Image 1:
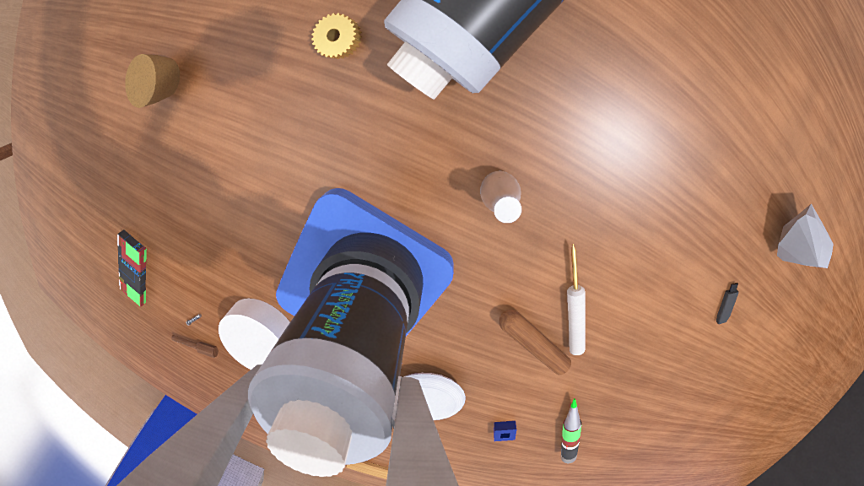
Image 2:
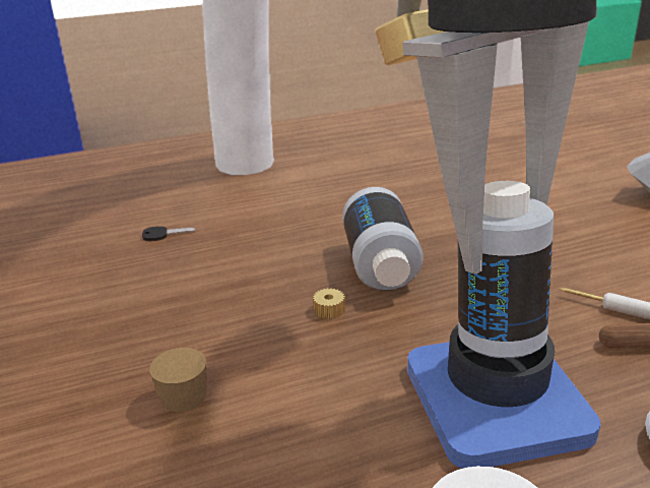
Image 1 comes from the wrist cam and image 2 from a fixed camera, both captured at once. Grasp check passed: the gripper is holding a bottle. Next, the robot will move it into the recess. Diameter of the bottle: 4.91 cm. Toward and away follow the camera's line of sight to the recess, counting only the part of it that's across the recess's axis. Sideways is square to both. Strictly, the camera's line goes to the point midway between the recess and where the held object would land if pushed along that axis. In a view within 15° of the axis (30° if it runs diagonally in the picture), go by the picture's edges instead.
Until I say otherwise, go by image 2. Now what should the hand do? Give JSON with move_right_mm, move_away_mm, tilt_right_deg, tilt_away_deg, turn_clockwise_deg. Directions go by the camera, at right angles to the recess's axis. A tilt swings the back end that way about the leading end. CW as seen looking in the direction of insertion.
{"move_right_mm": 0.0, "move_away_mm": -0.1, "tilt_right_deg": 5, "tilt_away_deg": -6, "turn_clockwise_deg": 0}
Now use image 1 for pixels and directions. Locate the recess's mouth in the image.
(362, 302)
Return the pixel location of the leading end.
(360, 307)
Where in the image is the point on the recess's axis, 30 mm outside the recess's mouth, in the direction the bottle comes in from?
(347, 341)
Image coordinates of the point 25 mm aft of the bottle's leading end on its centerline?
(349, 336)
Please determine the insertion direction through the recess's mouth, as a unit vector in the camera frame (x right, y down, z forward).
[0.06, -0.44, 0.90]
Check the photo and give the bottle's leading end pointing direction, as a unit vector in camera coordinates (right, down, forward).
[0.01, -0.33, 0.94]
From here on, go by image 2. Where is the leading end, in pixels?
(502, 336)
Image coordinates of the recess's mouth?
(501, 343)
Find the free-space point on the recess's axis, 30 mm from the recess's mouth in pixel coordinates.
(506, 299)
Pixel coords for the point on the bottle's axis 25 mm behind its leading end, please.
(503, 297)
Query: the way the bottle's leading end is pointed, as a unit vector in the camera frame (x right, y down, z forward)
[0.08, 0.91, 0.40]
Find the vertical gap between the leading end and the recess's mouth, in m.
0.0047
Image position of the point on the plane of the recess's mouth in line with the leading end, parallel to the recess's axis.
(501, 343)
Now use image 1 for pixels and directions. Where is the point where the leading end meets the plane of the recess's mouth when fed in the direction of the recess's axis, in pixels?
(362, 301)
